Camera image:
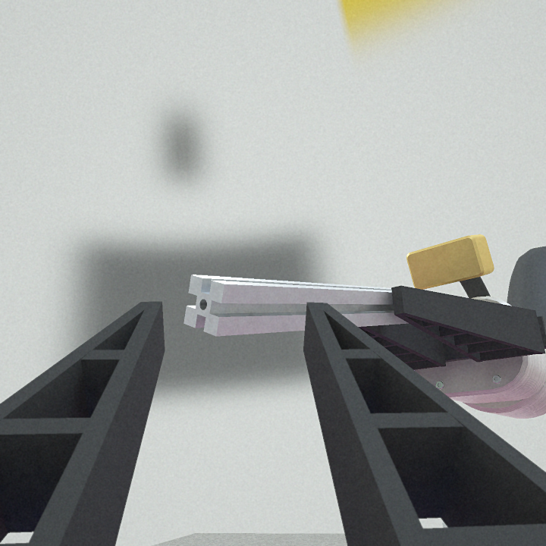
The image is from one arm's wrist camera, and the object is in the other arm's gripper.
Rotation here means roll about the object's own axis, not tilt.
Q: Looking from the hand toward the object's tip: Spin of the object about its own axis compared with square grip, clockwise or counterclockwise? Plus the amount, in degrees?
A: counterclockwise, 24 degrees
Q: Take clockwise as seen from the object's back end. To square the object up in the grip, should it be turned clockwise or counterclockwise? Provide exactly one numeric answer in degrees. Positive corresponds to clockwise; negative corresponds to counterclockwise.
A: +24
